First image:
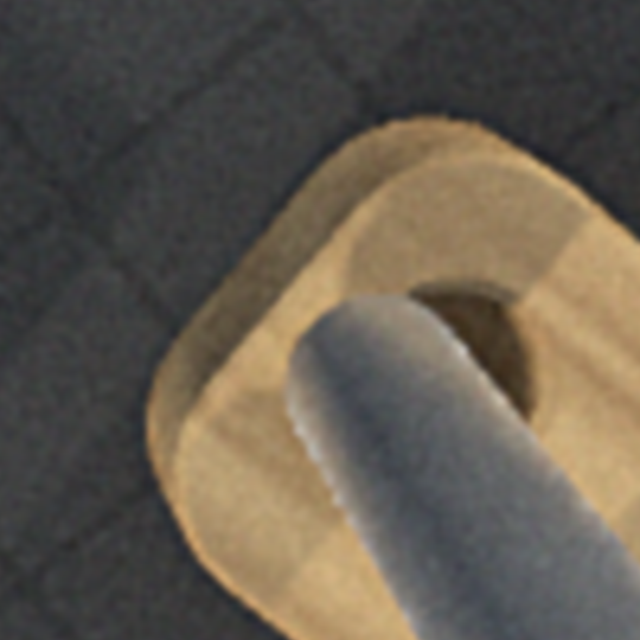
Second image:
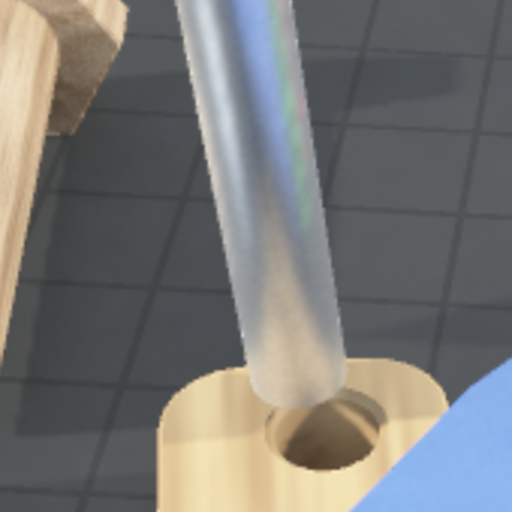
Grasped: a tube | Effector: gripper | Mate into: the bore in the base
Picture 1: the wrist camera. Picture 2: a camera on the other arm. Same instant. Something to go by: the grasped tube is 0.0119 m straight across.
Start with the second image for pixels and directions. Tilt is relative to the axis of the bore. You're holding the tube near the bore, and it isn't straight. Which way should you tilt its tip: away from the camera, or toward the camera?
toward
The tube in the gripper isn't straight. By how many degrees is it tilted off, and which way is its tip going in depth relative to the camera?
2°, tip away from the camera
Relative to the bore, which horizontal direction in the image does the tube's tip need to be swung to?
Left
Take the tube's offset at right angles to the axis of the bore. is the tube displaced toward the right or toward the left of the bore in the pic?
toward the left
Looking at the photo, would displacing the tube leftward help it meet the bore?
No
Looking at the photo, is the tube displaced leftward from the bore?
Yes
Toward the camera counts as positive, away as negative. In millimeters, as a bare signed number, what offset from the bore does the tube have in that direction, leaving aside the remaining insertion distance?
-5.8
